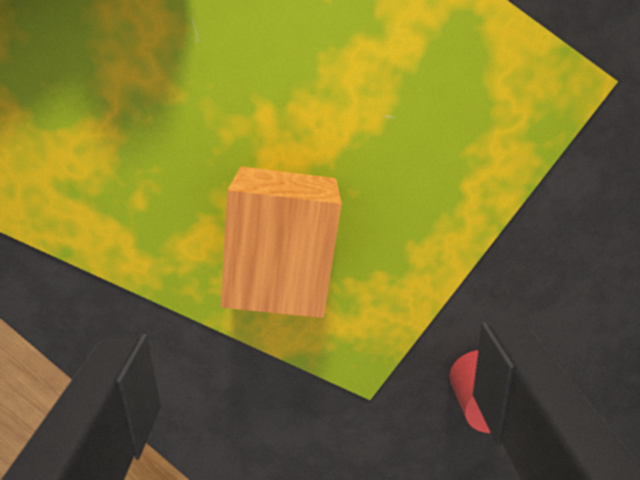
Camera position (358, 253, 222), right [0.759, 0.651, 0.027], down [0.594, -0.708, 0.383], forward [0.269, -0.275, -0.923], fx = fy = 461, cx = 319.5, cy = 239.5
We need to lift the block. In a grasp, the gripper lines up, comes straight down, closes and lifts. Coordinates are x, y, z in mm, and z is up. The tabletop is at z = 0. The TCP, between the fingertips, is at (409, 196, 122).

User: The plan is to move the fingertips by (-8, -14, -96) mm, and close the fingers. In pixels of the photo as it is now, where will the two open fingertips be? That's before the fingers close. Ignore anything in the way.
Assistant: (185, 246) and (370, 240)

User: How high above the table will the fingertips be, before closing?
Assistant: 26 mm

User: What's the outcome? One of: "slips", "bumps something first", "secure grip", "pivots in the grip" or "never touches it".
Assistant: secure grip

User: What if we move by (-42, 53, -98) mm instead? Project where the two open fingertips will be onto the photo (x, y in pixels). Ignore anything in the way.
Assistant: (212, 78) and (422, 72)
